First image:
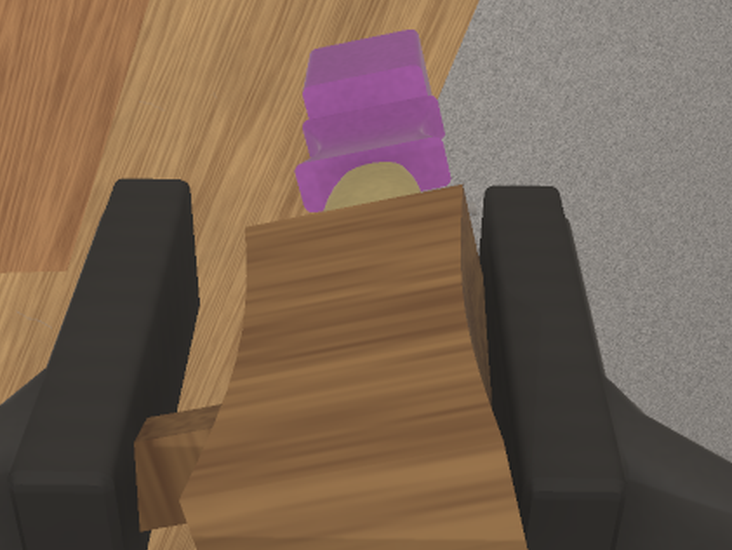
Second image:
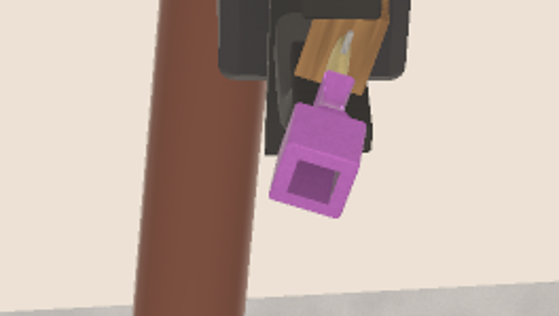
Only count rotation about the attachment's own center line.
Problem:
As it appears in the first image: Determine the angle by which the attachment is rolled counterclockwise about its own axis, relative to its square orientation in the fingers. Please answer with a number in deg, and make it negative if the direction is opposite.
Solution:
14
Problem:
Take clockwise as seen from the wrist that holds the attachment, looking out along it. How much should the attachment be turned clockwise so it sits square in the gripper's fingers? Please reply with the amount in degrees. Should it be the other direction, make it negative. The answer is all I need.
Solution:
14
